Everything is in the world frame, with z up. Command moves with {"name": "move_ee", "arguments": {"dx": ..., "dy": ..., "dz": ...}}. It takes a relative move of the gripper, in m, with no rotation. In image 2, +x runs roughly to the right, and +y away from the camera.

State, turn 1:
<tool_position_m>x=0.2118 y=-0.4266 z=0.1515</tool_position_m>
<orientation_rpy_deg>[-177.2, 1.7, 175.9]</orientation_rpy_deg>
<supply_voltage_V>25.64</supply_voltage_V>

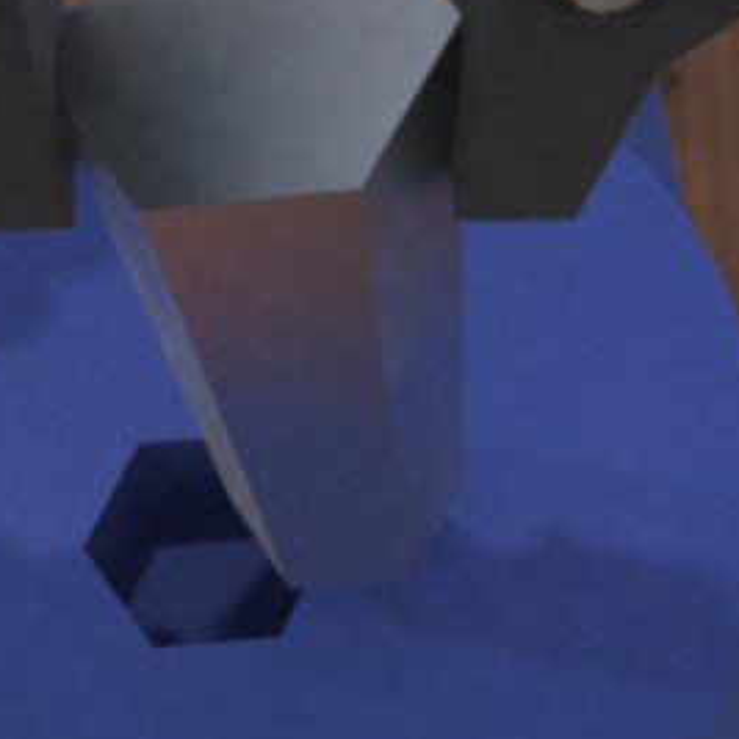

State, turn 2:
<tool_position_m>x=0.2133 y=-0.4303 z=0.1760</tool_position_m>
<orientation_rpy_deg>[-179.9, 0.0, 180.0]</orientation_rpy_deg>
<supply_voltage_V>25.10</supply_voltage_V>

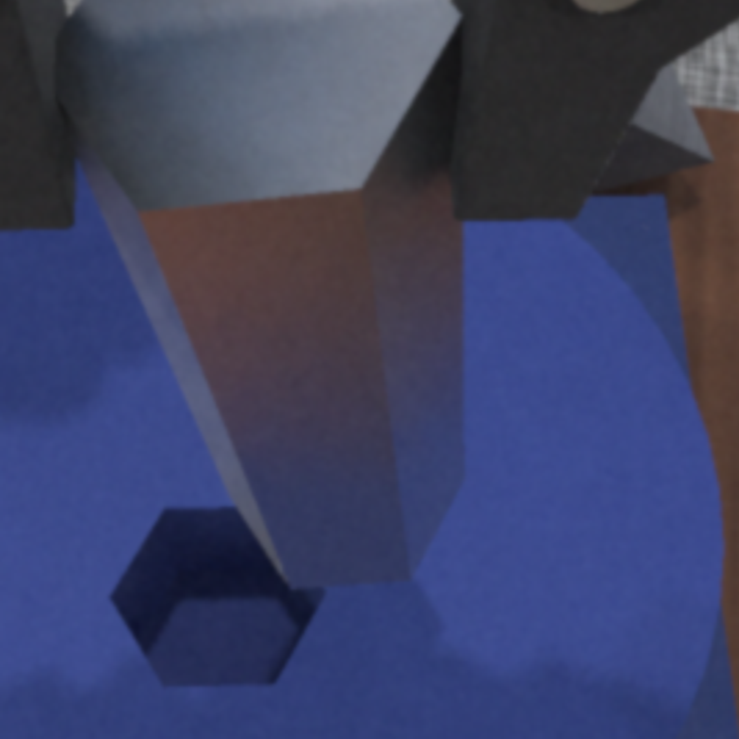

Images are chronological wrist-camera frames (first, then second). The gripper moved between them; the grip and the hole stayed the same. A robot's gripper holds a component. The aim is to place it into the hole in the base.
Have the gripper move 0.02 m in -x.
{"name": "move_ee", "arguments": {"dx": -0.0200, "dy": 0.0000, "dz": 0.0000}}

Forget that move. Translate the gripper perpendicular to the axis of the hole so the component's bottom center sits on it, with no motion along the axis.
{"name": "move_ee", "arguments": {"dx": -0.0174, "dy": -0.0019, "dz": 0.0000}}

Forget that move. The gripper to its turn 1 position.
{"name": "move_ee", "arguments": {"dx": -0.0015, "dy": 0.0037, "dz": -0.0245}}
